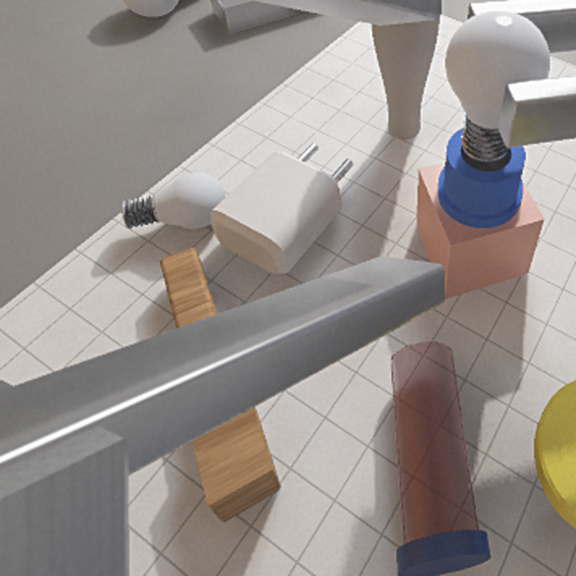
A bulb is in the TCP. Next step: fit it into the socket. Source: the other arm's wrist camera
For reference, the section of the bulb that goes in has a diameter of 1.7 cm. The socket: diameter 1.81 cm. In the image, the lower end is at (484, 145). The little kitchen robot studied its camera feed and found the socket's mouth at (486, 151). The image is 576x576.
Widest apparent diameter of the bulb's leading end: 44 px
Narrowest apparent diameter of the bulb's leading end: 32 px
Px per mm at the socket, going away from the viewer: 2.1
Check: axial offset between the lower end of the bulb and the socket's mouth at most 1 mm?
No
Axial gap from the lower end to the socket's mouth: 3.6 mm
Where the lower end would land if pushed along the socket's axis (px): (483, 152)
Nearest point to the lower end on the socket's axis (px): (487, 144)
